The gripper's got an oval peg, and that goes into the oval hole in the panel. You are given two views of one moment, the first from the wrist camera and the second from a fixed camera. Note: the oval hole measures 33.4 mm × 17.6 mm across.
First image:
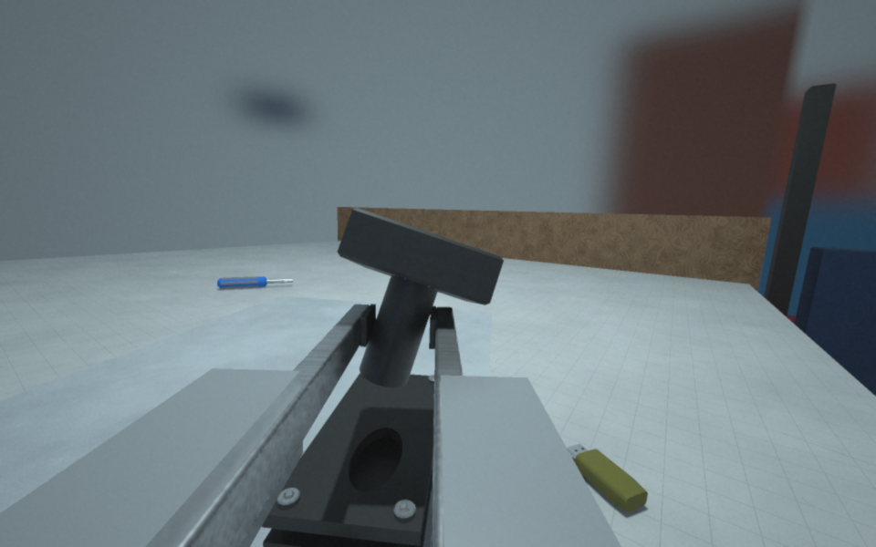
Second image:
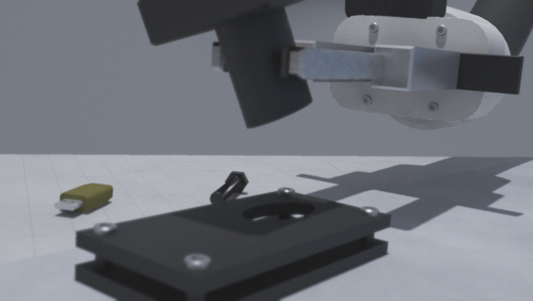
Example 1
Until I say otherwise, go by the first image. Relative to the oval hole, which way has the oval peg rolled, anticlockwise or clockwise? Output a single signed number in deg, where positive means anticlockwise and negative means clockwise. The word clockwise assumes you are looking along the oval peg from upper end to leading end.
5

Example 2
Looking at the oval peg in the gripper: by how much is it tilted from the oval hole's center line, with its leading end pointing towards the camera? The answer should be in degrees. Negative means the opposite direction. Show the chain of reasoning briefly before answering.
If it were straight, the oval peg would be seen about 64° from end-on
It's seen about 76° from end-on
Its upper end leans 76 - 64 = 12° further from the camera, so its leading end points nearer to the camera
Final answer: 12

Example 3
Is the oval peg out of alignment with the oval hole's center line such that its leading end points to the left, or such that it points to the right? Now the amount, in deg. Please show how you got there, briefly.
Leading end at (384, 372)
30 mm back along its center line: (412, 290)
If it were straight, that would be at (384, 287)
The difference has a component of 28.4 px to the right
At about 2.95 px/mm, that's 28.4 / 2.95 = 9.6 mm
Its upper end leans asin(9.6 / 30) = 19° that way, so its leading end points to the left
Final answer: Left, 19°

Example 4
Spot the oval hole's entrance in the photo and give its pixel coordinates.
(377, 455)

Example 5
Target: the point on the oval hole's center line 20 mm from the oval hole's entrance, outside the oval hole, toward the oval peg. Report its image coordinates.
(377, 404)

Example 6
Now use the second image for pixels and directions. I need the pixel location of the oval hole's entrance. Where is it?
(279, 210)

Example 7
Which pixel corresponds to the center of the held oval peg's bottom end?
(280, 113)

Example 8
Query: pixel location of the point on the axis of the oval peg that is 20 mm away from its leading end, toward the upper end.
(262, 54)

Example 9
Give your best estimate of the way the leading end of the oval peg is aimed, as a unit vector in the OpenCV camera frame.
[0.30, 0.94, 0.18]

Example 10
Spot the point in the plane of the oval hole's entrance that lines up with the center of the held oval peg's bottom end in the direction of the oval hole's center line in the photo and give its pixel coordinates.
(273, 209)

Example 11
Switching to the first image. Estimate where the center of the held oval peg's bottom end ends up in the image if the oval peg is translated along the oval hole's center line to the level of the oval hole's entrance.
(384, 456)

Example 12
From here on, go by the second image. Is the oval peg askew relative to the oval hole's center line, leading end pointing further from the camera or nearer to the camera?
Further

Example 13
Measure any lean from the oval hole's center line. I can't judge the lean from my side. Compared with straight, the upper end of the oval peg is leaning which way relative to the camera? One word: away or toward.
toward

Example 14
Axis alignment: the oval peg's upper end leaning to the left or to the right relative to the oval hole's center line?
Left

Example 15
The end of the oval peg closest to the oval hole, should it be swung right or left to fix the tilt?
It should be swung left.
